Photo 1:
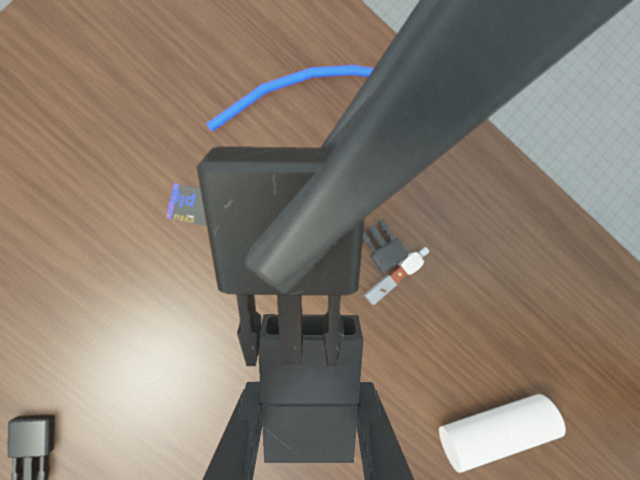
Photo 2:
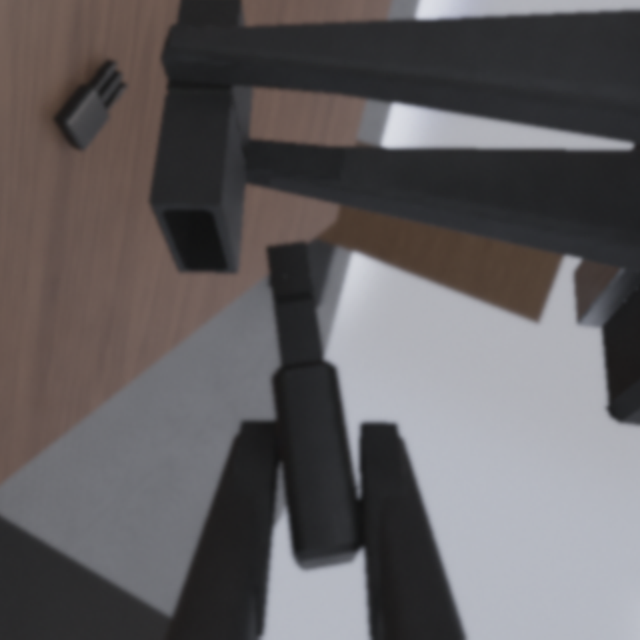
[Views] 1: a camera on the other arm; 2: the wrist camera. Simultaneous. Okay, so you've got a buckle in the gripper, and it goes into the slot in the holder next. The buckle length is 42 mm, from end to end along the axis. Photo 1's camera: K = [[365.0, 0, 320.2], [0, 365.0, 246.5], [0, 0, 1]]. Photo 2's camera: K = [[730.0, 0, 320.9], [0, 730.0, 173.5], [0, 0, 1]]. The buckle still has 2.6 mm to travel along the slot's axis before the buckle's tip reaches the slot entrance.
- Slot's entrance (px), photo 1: (310, 325)
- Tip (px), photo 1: (292, 354)
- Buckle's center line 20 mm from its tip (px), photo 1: (289, 275)
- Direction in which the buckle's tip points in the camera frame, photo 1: [-0.01, 0.85, 0.53]
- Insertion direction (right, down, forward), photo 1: [-0.02, 0.92, 0.38]
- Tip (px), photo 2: (287, 268)
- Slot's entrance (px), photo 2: (197, 242)
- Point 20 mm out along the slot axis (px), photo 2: (183, 370)
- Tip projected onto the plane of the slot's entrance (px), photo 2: (288, 253)
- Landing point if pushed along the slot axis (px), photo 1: (292, 365)
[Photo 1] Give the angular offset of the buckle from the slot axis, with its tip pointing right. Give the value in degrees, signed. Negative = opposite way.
1
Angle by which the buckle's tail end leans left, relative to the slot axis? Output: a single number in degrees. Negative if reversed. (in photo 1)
1
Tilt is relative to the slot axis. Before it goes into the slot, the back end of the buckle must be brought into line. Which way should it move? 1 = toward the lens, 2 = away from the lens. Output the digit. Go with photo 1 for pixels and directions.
2
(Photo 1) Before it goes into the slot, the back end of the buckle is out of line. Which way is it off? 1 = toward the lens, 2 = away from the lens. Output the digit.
1
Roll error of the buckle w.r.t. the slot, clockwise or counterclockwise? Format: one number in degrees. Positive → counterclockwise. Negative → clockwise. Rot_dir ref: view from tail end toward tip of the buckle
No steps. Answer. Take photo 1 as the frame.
-1
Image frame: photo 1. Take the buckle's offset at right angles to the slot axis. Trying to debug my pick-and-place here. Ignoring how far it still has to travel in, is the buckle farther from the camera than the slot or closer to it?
Closer
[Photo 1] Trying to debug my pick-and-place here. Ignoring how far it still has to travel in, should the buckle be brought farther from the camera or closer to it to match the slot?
Farther
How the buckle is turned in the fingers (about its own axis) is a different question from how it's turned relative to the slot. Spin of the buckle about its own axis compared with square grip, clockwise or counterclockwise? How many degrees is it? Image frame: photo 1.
0°
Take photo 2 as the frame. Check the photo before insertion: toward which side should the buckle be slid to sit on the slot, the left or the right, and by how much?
The left, 14 mm
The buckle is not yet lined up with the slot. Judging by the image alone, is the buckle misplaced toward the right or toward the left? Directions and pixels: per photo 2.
Toward the right
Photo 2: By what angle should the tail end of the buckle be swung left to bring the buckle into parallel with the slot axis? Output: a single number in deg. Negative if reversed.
9
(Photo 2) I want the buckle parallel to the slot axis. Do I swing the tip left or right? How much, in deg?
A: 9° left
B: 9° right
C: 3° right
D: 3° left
B
